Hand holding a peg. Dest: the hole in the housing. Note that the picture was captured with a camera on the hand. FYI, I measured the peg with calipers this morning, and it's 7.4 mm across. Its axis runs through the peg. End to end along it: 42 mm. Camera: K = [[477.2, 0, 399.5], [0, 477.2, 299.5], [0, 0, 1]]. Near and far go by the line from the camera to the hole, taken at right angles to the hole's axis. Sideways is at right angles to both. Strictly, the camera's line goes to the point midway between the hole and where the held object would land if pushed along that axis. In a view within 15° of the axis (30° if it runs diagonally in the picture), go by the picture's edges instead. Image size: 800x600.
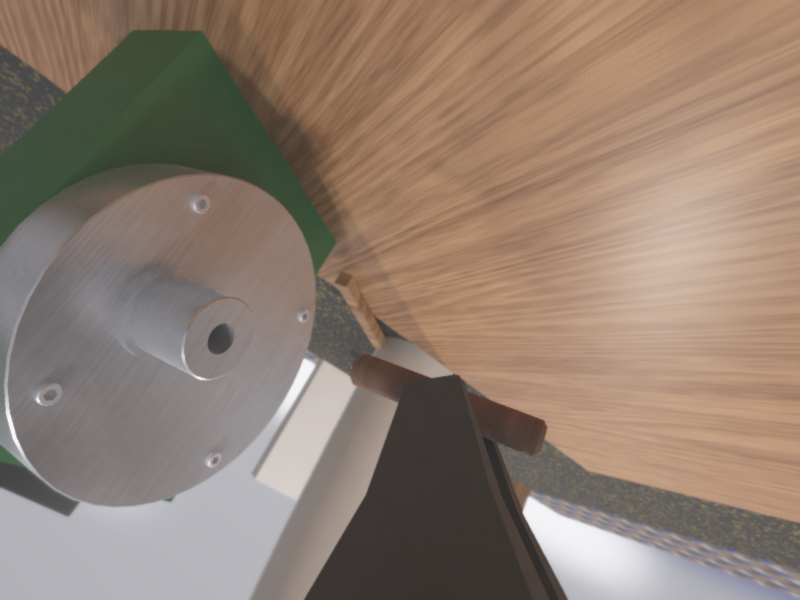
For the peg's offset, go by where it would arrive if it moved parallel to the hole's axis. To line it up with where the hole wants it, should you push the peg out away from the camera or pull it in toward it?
Pull in
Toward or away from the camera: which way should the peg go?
Toward the camera
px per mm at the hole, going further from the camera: 3.0
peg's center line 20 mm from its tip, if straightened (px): [435, 400]
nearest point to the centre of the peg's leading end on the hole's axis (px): [336, 390]
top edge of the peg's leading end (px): [360, 356]
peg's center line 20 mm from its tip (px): [440, 400]
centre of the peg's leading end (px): [356, 367]
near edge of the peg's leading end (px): [352, 365]
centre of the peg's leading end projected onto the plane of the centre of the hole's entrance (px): [242, 321]
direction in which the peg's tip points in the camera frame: [-0.91, -0.30, 0.30]
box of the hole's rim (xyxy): [207, 323, 234, 354]
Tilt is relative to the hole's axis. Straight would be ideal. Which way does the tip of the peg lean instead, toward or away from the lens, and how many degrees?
Toward the lens, 10°
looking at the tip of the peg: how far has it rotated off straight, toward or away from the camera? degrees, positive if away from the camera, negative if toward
-10°
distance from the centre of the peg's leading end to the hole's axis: 7.2 mm
